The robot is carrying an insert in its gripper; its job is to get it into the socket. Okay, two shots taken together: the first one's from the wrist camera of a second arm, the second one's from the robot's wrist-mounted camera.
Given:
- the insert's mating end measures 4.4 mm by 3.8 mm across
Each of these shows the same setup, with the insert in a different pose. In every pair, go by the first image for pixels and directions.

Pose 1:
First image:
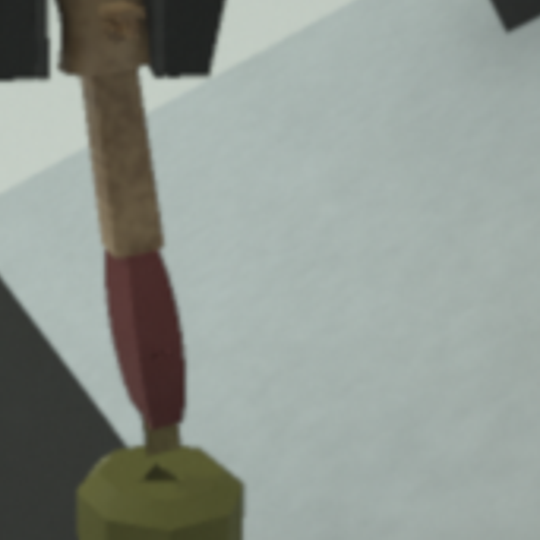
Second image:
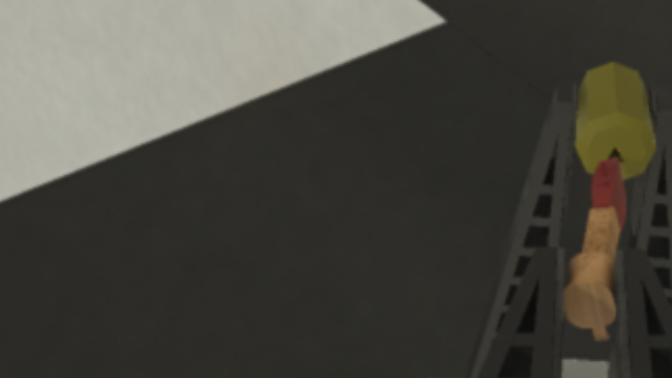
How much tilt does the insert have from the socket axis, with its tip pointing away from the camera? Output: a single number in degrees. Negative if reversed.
1
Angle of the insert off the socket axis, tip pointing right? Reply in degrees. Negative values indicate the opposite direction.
7
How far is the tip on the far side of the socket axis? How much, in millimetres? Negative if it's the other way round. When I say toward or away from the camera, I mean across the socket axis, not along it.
0
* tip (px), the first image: (161, 448)
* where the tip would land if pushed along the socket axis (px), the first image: (161, 475)

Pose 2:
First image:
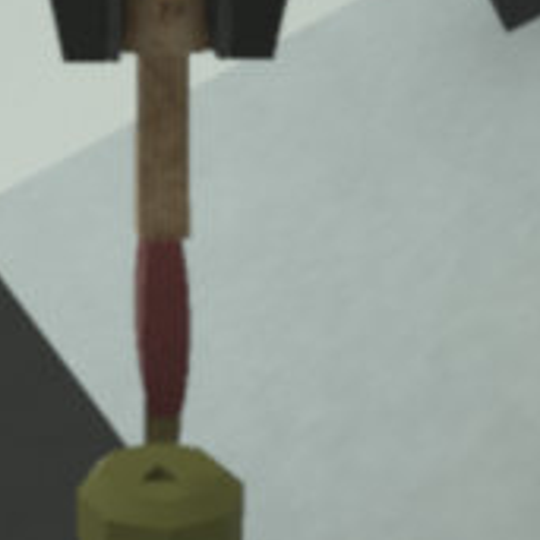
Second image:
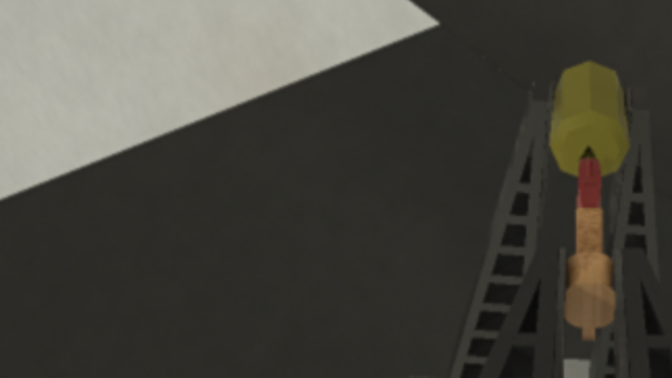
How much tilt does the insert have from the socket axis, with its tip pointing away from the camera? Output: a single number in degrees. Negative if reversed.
0
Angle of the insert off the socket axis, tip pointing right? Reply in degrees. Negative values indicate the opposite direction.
0
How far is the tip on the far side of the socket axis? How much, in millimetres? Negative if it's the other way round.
0
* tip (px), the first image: (160, 439)
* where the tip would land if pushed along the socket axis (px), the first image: (160, 474)

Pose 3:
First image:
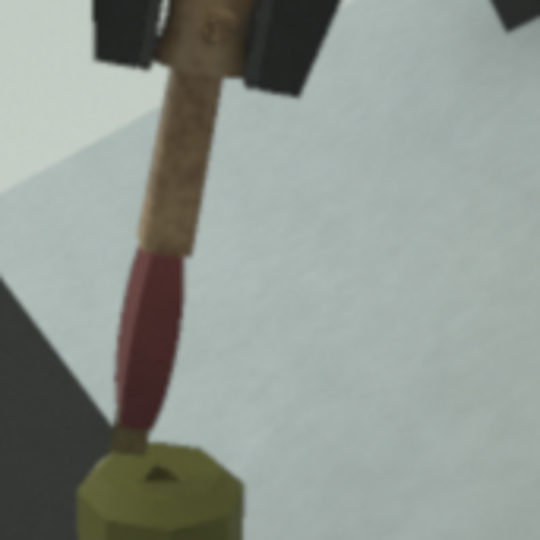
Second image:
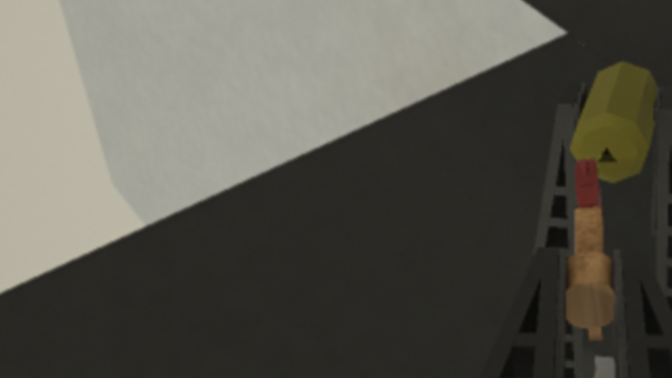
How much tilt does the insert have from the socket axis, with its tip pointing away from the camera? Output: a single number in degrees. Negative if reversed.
-1
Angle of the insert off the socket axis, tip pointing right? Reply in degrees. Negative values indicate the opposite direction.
-10
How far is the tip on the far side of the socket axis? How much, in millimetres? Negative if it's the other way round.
0
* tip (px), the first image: (126, 450)
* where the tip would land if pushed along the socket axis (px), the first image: (126, 476)
